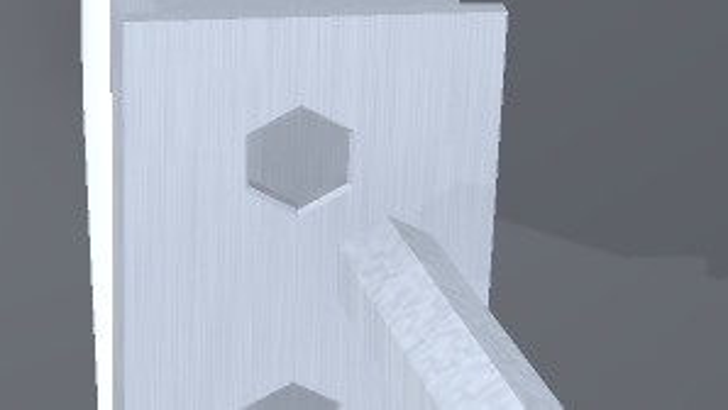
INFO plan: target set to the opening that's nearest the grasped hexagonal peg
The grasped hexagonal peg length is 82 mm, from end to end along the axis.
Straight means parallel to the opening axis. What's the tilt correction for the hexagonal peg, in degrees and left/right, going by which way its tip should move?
8° right
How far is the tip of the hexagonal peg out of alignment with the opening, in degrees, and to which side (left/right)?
8 degrees, left
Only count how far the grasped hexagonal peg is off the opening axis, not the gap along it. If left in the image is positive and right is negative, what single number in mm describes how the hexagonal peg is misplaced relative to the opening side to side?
-4.8 mm
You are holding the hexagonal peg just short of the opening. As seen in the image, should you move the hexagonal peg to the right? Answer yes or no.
No
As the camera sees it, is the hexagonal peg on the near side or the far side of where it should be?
the far side
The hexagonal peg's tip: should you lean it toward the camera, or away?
toward
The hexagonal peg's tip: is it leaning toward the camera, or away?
away
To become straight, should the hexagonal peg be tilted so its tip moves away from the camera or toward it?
It should be tilted so its tip moves toward the camera.
